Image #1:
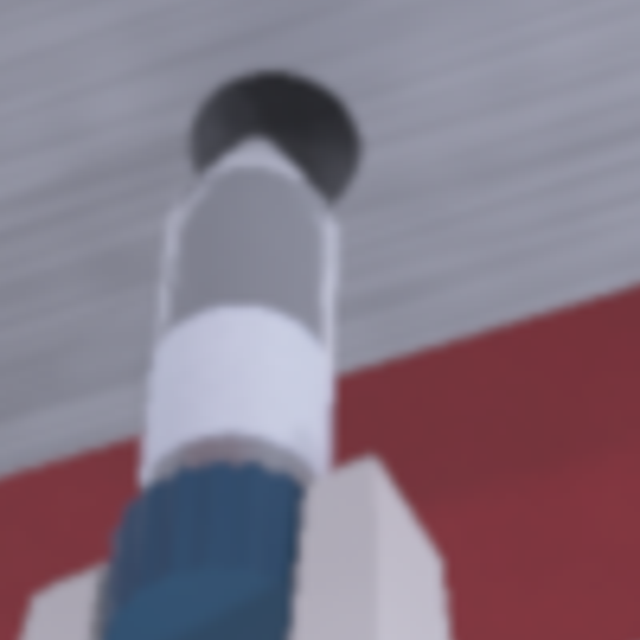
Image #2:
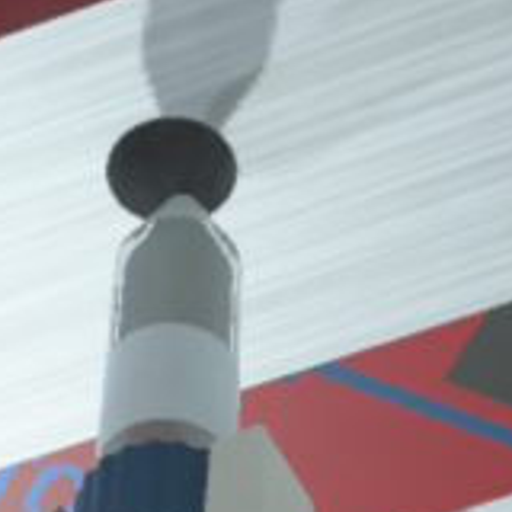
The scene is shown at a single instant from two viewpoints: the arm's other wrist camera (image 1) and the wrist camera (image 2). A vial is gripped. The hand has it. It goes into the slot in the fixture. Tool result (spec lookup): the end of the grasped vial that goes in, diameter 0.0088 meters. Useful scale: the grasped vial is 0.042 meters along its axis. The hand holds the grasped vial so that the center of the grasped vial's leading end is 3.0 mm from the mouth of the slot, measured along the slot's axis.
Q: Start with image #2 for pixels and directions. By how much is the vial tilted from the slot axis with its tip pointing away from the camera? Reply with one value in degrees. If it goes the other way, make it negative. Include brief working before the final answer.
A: Tip at (182, 207)
30 mm back along its center line: (166, 466)
If it were straight, that would be at (185, 481)
The difference has a component of 15.1 px toward the camera
At about 12.39 px/mm, that's 15.1 / 12.39 = 1.2 mm
Its tail end leans asin(1.2 / 30) = 2° that way, so its tip points away from the camera
Answer: 2

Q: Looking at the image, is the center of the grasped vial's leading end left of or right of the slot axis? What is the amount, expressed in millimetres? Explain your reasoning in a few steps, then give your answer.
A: Tip at (182, 207), slot at (171, 171)
Gap along the axis ≈ 3.0 mm
Pushed straight in, it lands at (182, 184)
Its miss has a component of 10.4 px right
Scale that way ≈ 14.07 px/mm
Offset = 10.4 / 14.07 = 0.7 mm
Answer: 0.7 mm right

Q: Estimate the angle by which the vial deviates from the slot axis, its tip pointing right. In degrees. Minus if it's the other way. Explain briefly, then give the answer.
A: Tip at (182, 207)
30 mm back along its center line: (166, 466)
If it were straight, that would be at (185, 481)
The difference has a component of 19.3 px left
At about 16.06 px/mm, that's 19.3 / 16.06 = 1.2 mm
Its tail end leans asin(1.2 / 30) = 2° that way, so its tip points right
Answer: 2

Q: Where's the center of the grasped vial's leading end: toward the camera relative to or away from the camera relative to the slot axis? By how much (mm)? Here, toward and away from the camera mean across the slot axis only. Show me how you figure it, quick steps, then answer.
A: Image #2: tip at (182, 207), slot at (171, 171)
Image #1: tip at (257, 156), slot at (275, 146)
Let g be the gap along the axis, d the offset away from image #2's camera, and s the offset to the right in image #2
s ≈ 0.7 mm
In image #2 it looks 2.6 mm out along the axis: 0.56 g + 0.83 d = 2.6
In image #1 it looks 0.6 mm out along the axis: 0.5 g - 0.86 d + 0.11 s = 0.6
Solving: g = 3.0 mm, d = 1.1 mm
Answer: 1.1 mm away

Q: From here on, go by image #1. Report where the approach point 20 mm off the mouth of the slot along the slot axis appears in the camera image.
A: (245, 345)

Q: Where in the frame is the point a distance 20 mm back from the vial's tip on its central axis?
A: (242, 372)

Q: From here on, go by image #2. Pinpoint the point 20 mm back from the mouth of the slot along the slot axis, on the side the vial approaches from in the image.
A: (172, 342)

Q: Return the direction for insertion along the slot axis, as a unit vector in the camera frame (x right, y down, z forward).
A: [-0.03, -0.57, 0.82]

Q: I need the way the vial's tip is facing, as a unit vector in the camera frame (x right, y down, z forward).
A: [0.01, -0.54, 0.84]

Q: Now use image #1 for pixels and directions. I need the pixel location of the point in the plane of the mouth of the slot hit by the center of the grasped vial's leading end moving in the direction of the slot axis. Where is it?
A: (261, 129)
